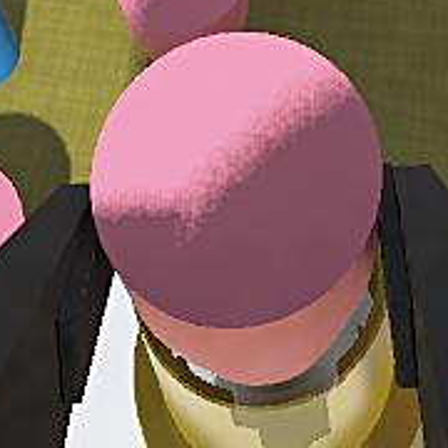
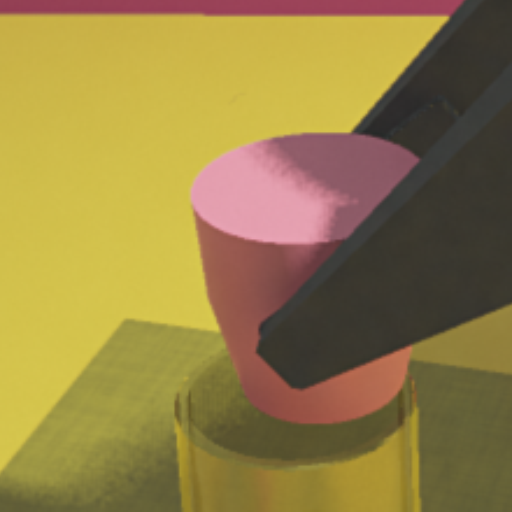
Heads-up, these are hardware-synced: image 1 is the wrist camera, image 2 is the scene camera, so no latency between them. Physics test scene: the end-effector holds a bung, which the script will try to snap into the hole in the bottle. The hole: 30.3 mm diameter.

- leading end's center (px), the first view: (258, 280)
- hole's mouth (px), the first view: (260, 256)
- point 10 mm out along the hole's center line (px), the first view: (254, 223)
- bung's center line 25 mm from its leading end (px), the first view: (239, 187)
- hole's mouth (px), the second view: (295, 395)
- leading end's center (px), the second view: (323, 376)
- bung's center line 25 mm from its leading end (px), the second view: (312, 215)
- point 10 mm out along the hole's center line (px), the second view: (292, 332)
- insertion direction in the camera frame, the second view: [0.04, 0.94, 0.34]
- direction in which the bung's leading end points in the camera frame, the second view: [0.06, 0.94, 0.35]
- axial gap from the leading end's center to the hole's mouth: 0.0033 m
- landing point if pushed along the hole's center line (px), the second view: (324, 396)
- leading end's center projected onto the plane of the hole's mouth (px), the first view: (260, 291)
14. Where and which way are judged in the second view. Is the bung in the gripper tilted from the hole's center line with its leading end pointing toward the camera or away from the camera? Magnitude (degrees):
0°
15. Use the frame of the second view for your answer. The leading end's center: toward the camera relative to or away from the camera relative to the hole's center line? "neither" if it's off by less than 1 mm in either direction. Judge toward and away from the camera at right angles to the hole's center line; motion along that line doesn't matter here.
neither
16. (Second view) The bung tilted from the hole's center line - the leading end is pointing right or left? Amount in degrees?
right, 1°
